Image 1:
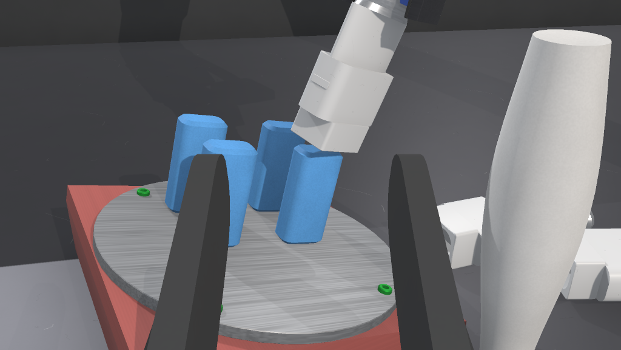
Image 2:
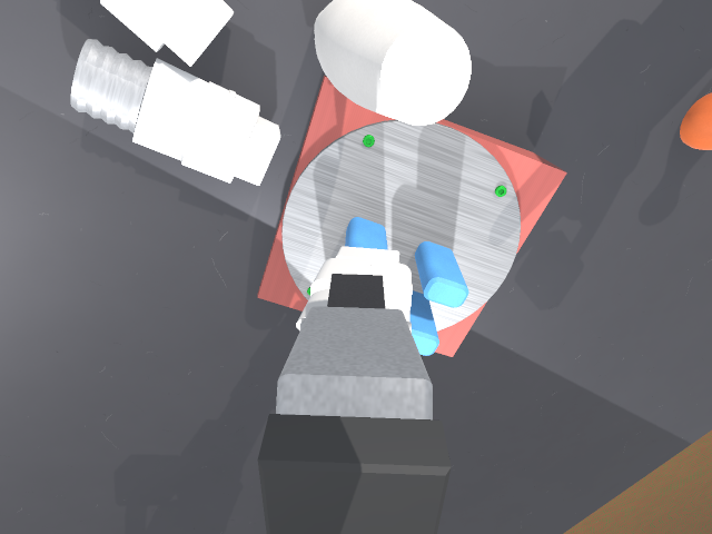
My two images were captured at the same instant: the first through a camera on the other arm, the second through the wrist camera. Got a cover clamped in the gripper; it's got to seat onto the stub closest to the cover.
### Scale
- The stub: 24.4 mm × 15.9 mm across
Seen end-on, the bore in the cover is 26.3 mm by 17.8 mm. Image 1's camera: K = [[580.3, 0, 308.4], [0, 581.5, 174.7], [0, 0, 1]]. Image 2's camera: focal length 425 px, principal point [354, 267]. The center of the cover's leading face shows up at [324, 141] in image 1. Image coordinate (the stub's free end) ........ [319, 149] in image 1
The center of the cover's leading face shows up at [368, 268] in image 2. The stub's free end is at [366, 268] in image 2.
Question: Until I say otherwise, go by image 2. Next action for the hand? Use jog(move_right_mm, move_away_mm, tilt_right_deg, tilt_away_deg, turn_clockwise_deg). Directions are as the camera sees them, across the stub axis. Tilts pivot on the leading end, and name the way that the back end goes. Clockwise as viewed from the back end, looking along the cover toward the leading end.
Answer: jog(-1.1, 2.7, 6, 8, 18)
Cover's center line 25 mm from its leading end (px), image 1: [345, 95]
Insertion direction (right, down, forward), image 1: [-0.22, 0.92, 0.32]
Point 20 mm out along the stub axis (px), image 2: [367, 287]
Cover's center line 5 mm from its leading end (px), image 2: [367, 271]
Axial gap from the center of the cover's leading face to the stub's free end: 4.9 mm
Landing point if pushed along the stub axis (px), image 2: [368, 263]
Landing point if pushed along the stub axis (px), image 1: [322, 151]
